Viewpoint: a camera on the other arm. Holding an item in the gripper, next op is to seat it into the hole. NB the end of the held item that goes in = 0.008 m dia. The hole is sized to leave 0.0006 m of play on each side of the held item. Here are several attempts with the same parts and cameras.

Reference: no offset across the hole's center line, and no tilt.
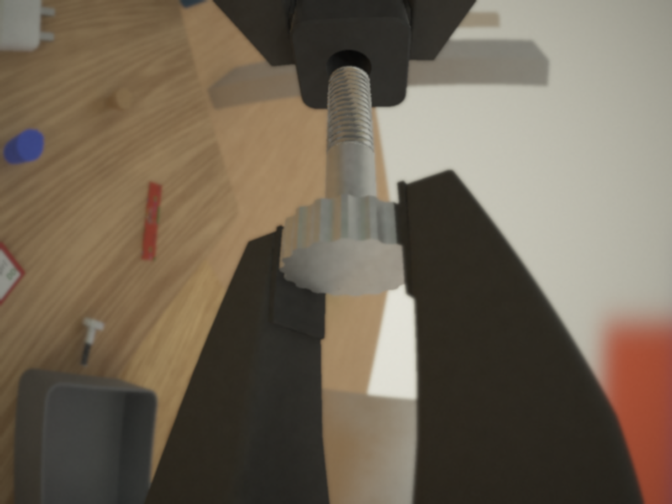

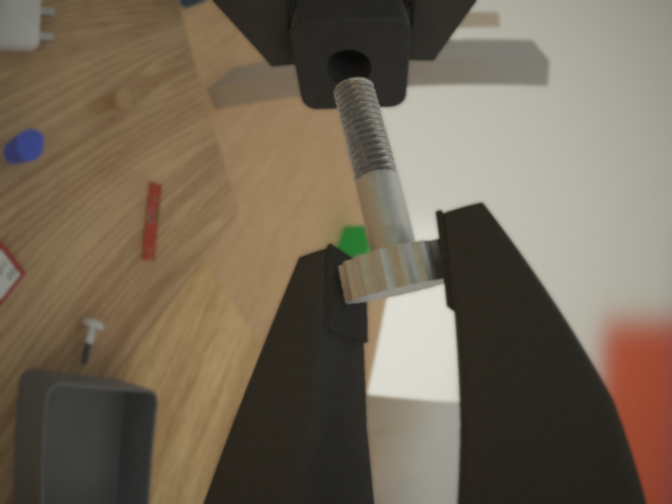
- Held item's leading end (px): (353, 88)
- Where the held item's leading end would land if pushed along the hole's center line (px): (352, 73)

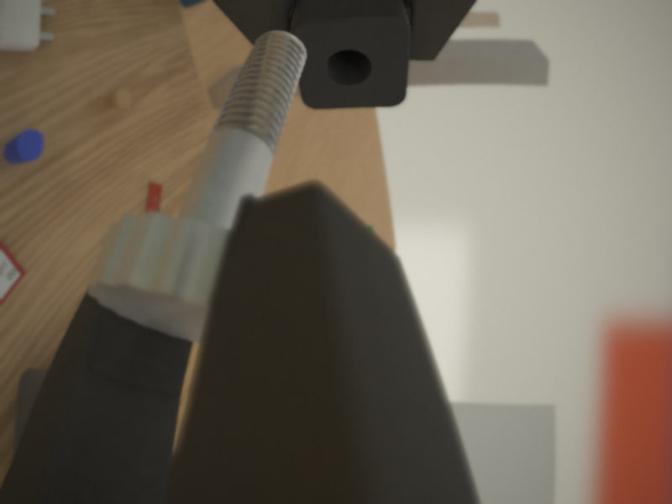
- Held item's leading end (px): (280, 51)
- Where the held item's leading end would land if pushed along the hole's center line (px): (291, 1)
